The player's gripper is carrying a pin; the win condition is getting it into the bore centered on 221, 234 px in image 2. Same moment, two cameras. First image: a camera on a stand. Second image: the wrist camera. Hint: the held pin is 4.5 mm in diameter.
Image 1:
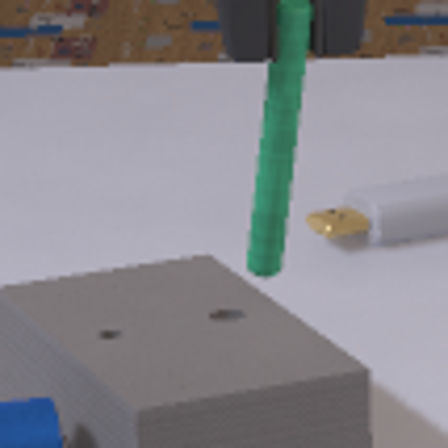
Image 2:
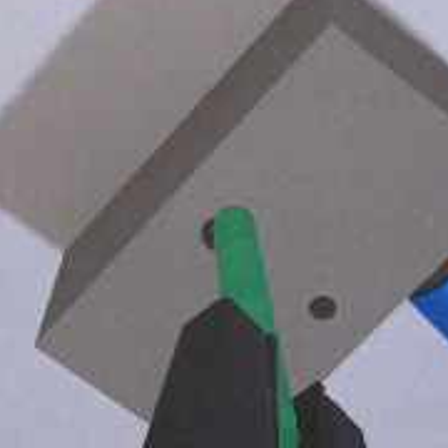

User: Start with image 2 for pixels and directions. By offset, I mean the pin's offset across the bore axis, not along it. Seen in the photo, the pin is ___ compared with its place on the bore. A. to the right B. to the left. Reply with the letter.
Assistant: A

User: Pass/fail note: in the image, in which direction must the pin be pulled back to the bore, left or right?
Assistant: Left

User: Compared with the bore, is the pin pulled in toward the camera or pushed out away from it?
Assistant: Pulled in

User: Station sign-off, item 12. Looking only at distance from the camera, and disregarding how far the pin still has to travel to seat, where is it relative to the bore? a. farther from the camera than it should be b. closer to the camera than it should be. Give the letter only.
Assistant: b

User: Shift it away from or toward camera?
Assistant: Away

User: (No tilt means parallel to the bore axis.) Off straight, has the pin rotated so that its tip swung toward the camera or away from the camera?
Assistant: Away from the camera

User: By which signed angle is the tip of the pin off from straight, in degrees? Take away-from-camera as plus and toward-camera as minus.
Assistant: +12°

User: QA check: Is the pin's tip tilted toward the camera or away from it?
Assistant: The tip is tilted 12° away from the camera.

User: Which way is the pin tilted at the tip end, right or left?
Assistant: Left

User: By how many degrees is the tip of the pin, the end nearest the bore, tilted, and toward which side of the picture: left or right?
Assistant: 5° to the left

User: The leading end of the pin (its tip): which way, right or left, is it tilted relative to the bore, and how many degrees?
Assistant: Left, 5°
